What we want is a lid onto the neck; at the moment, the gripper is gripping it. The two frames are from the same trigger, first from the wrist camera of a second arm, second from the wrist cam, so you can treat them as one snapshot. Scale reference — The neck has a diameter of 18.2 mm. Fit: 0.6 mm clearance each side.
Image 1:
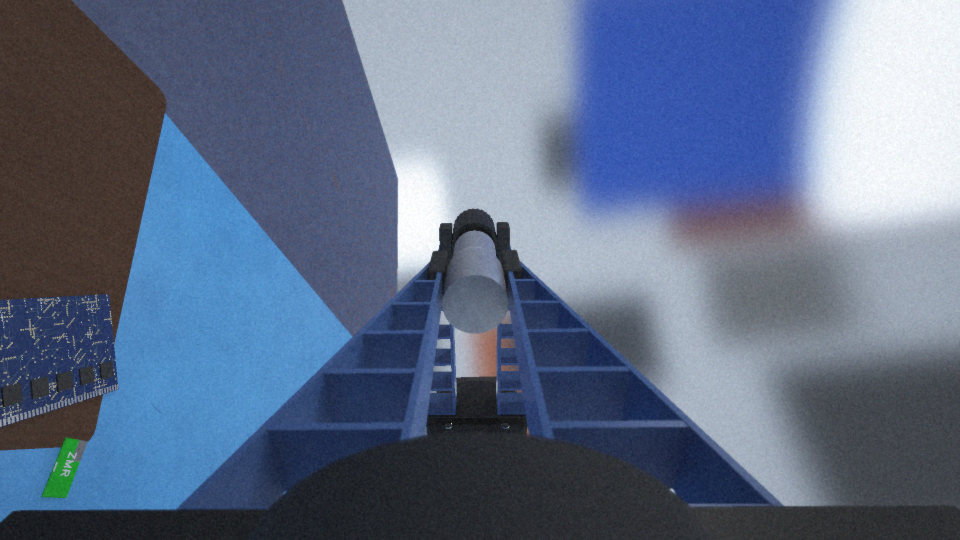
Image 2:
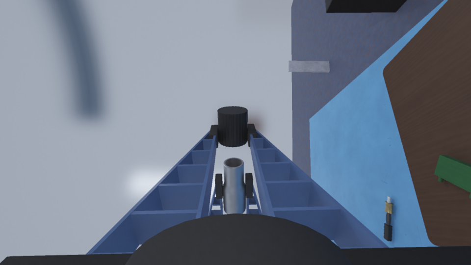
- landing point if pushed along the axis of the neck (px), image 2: (233, 166)
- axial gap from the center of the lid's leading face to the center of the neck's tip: 24.0 mm
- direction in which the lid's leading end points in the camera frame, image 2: [0.01, 0.93, 0.38]
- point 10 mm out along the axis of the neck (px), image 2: (233, 152)
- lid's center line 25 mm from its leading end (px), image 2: (232, 111)
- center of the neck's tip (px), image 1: (474, 249)
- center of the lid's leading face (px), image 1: (474, 244)
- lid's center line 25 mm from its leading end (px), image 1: (473, 228)

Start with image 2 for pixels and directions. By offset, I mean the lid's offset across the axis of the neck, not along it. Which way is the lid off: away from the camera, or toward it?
toward

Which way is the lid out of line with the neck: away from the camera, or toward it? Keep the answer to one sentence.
It is out of line toward the camera.
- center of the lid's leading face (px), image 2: (232, 140)
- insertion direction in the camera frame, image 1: [-0.01, 0.40, -0.92]
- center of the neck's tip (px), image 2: (233, 162)

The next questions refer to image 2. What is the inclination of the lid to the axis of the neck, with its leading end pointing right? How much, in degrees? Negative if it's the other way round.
-1
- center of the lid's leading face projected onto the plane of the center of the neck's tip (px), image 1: (474, 263)
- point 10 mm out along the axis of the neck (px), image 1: (474, 242)
